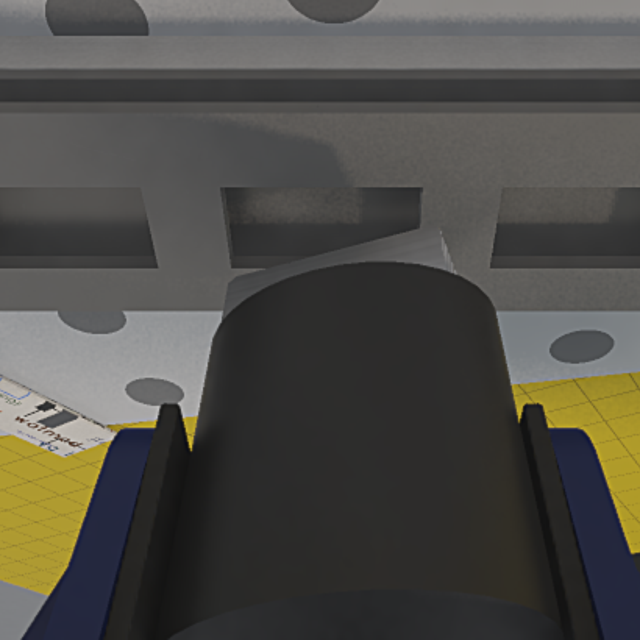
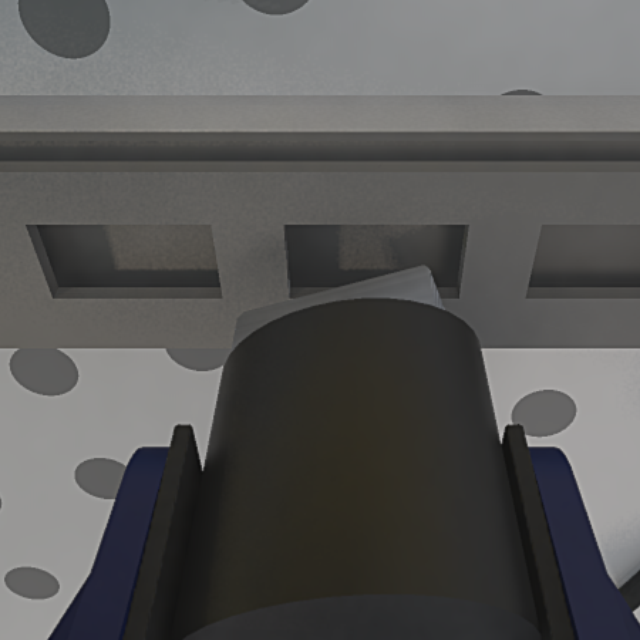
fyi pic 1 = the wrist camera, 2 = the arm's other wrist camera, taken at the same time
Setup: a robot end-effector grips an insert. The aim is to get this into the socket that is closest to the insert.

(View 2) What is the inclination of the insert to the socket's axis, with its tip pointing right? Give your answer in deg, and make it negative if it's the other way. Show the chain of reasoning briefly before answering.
Tip at (349, 323)
30 mm back along its center line: (348, 509)
If it were straight, that would be at (349, 509)
The difference has a component of 0.2 px left
At about 8.42 px/mm, that's 0.2 / 8.42 = 0.0 mm
Its tail end leans asin(0.0 / 30) = 0° that way
=> 0
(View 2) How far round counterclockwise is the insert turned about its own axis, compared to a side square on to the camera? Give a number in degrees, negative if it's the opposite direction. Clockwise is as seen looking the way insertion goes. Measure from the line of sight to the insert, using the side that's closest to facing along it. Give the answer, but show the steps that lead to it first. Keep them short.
Across its tip, its midline runs from (264, 344) to (438, 301)
Square to the camera, that would run from (257, 323) to (440, 323)
So it's rolled about 20° counterclockwise
=> 20
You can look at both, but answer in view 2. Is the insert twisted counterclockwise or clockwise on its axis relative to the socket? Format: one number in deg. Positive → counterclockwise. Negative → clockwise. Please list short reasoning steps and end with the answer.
Across its tip, its midline runs from (264, 344) to (438, 301)
Matched to the socket, that would run from (257, 323) to (440, 323)
So it's rolled about 20° counterclockwise
=> 20
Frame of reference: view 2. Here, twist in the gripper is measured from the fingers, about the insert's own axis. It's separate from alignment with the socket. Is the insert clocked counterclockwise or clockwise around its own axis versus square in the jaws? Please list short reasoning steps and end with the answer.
Across its tip, its midline runs from (264, 344) to (438, 301)
Square in the fingers, that would run from (257, 323) to (440, 323)
So it's rolled about 20° counterclockwise
=> counterclockwise
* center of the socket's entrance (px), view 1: (322, 229)
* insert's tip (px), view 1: (351, 289)
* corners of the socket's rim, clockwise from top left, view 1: (219, 187), (423, 187), (416, 268), (231, 268)
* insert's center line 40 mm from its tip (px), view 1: (351, 593)
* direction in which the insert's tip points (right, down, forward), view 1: [0.00, -0.60, 0.80]
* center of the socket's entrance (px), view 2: (375, 263)
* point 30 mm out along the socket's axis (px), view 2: (382, 411)
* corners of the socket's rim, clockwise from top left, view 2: (283, 224), (469, 224), (458, 298), (289, 298)
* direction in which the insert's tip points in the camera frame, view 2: [0.00, -0.60, 0.80]
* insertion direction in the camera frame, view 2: [0.00, -0.60, 0.80]
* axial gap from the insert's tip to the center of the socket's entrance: 13.4 mm
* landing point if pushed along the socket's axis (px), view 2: (349, 266)
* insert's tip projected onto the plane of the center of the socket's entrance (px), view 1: (351, 226)
